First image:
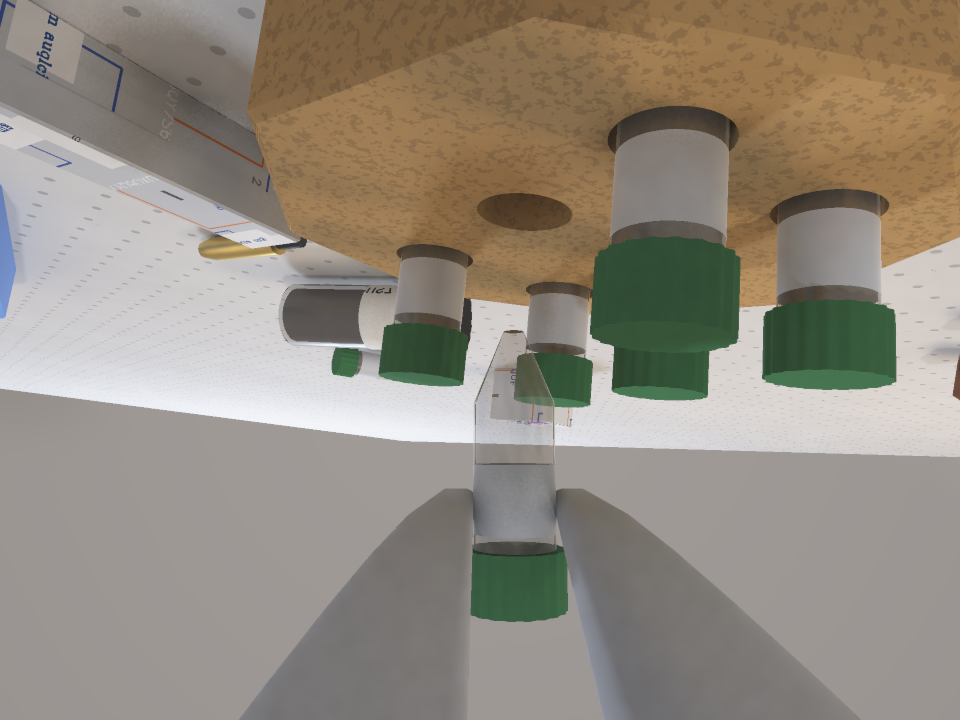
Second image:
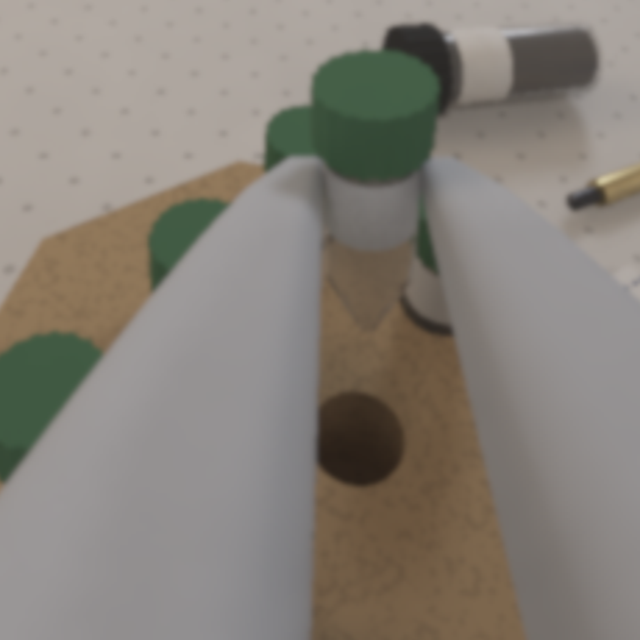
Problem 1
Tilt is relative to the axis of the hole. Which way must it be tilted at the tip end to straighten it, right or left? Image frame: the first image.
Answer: right
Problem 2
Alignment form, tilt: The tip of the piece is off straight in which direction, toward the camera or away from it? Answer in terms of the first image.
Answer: The tip is off straight by 3° toward the camera.
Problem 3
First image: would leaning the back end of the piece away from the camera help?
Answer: no
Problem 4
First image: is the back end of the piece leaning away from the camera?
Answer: yes
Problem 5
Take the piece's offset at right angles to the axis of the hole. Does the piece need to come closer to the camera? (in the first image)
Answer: Yes.
